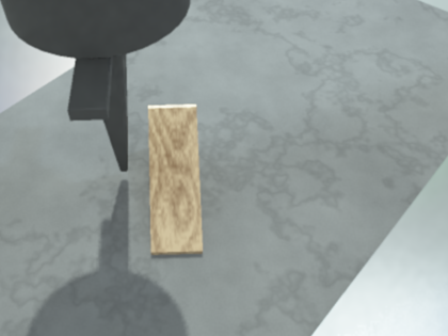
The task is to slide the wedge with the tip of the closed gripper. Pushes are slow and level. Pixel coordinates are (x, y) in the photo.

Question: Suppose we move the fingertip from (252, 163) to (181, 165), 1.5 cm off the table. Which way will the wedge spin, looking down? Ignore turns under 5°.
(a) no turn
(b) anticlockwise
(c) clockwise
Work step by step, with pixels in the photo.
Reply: In the photo, it goes mostly left.
The center of mass is at (173, 167).
The push's line passes through the center of mass.
Pushing left, through the center of mass, slides it with almost no turn.
Answer: a
